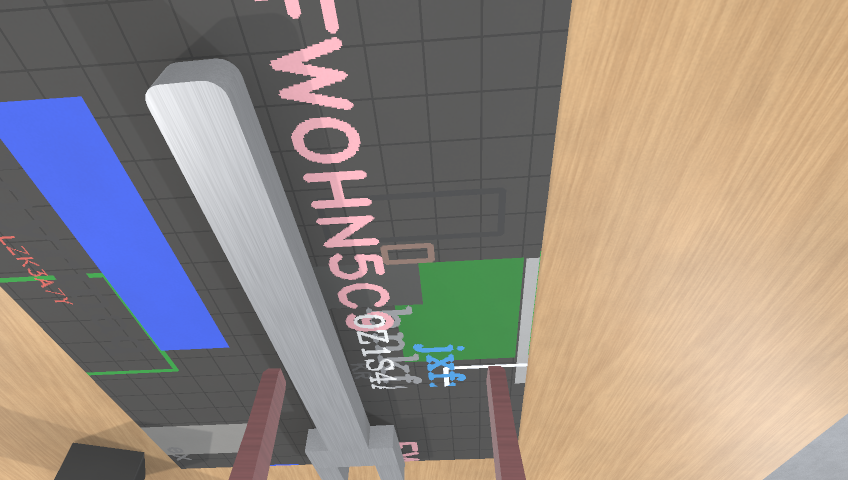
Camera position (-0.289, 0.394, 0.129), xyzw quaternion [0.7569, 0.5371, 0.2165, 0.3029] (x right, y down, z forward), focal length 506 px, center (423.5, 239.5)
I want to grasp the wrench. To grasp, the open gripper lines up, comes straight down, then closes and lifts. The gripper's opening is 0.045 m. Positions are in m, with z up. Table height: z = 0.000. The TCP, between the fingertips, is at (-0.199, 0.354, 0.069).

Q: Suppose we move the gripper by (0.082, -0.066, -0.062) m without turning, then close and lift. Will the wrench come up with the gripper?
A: Yes.
